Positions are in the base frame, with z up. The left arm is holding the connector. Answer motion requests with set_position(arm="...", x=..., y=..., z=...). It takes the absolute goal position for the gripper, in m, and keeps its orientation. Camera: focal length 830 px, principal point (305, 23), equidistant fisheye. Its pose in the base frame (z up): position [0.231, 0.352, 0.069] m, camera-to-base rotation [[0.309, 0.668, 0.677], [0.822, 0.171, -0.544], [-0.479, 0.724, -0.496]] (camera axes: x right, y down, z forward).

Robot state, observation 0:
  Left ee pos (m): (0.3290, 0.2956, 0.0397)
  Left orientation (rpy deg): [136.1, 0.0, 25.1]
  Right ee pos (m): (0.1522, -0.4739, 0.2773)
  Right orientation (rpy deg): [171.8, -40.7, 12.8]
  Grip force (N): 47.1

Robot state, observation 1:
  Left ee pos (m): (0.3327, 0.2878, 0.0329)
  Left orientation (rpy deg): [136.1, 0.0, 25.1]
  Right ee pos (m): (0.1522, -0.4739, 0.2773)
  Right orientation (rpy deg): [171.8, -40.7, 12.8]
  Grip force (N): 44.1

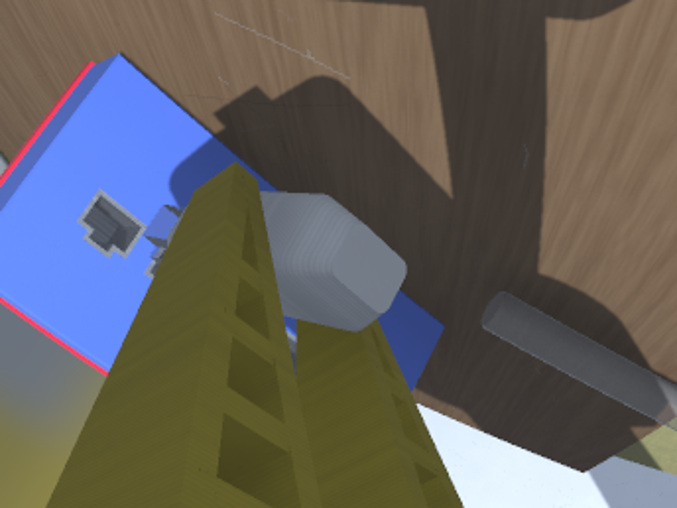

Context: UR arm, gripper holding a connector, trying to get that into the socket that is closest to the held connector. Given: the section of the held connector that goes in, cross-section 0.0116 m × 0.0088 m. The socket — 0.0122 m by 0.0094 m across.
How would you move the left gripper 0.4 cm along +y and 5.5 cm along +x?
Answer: set_position(arm="left", x=0.3877, y=0.2918, z=0.0329)

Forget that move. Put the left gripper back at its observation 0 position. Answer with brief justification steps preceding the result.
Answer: Now at (0.3327, 0.2878, 0.0329)
Move by (-0.0037, 0.0078, 0.0068)
x: 0.3327 - 0.0037 = 0.3290
y: 0.2878 + 0.0078 = 0.2956
z: 0.0329 + 0.0068 = 0.0397
Answer: set_position(arm="left", x=0.3290, y=0.2956, z=0.0397)
